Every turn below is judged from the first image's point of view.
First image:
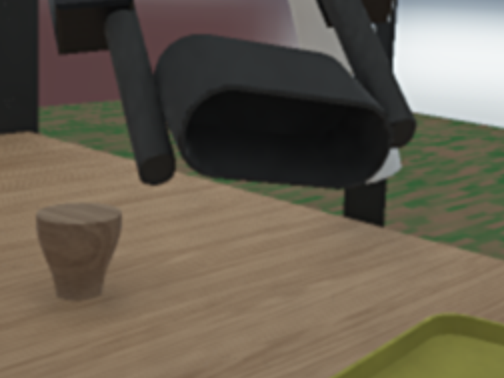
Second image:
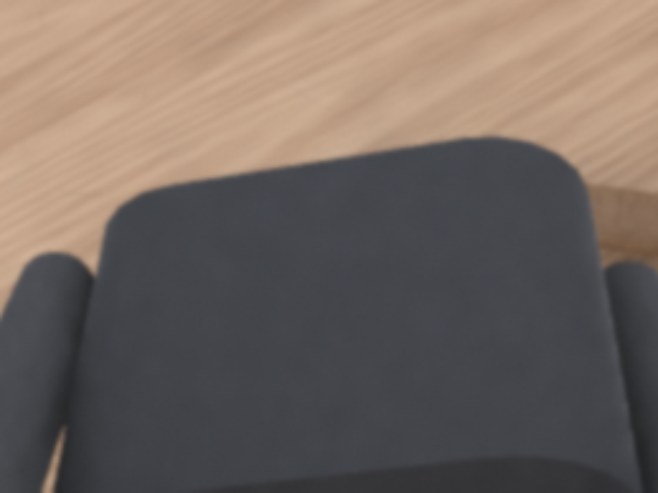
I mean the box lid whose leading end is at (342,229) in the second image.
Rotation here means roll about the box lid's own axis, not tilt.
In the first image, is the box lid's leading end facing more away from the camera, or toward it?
Toward
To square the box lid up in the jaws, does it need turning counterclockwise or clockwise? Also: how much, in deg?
Counterclockwise, 15 deg
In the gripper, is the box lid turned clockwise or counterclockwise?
Clockwise
